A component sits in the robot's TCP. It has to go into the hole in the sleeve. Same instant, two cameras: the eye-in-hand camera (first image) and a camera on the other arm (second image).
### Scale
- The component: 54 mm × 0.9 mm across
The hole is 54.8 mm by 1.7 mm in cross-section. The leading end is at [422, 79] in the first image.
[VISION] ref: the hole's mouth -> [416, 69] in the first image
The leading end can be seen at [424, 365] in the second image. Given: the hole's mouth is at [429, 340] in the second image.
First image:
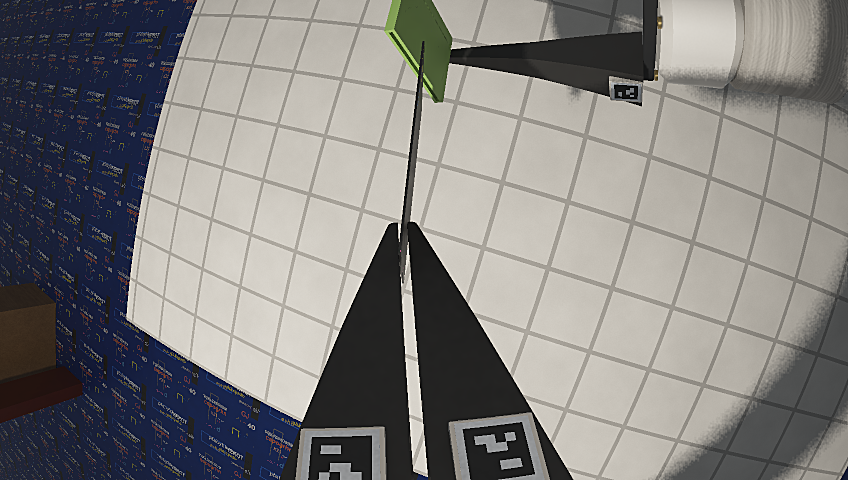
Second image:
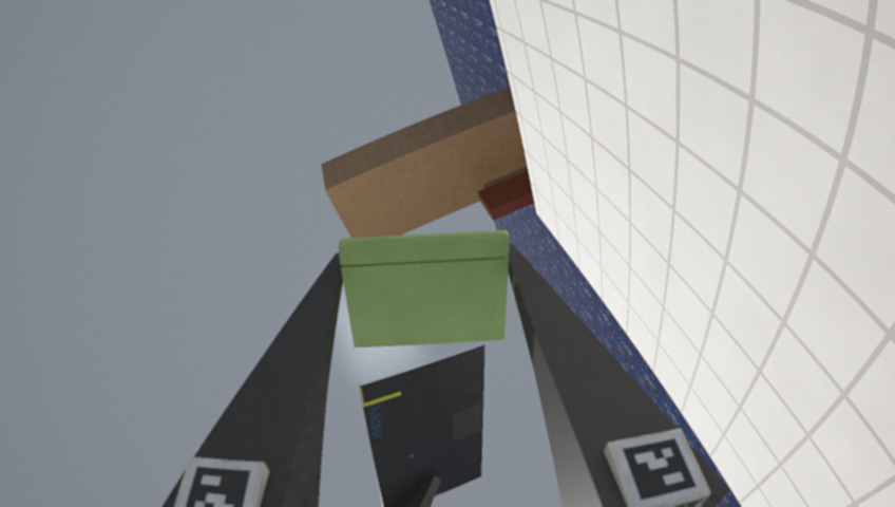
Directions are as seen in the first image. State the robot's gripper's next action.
Tilt the component's rear end 3 degrees to the left, pivoting on its leading end. Twist it 24 degrees anticlockwise, as seen from its rear end. Shift the component 3 mm to the left and 4 mm further from the camera. Then guide it straight in.
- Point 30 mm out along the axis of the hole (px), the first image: [406, 125]
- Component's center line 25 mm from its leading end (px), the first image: [416, 127]
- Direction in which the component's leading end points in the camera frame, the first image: [0.09, -0.96, 0.27]
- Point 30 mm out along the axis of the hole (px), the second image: [432, 395]
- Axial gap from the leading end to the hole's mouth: 8 mm
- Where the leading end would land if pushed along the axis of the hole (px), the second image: [423, 349]
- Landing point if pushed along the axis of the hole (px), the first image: [424, 65]
